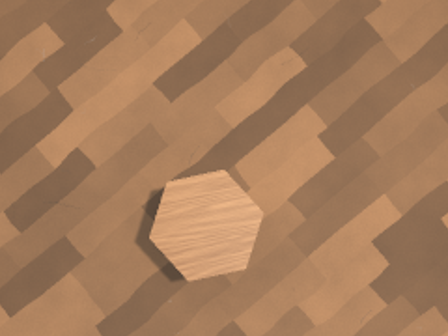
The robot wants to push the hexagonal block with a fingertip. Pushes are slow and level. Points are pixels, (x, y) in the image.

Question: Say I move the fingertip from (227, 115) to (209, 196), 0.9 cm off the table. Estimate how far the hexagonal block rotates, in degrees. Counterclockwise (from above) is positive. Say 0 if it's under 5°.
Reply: 0
